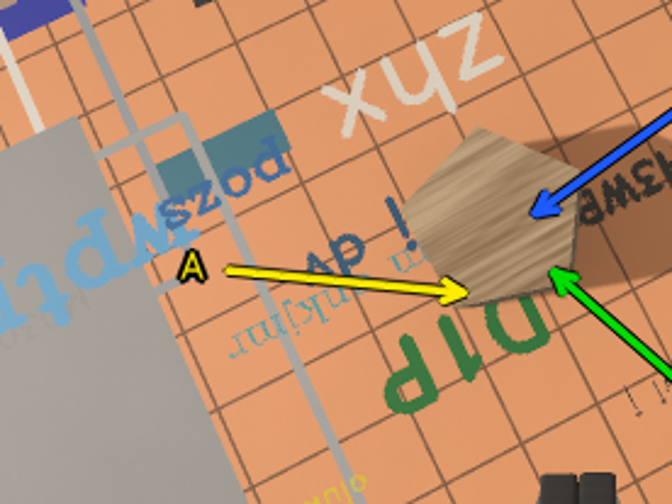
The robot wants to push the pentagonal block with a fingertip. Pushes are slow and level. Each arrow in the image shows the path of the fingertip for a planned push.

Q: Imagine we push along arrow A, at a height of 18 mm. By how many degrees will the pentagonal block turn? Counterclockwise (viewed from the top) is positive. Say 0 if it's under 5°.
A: 25
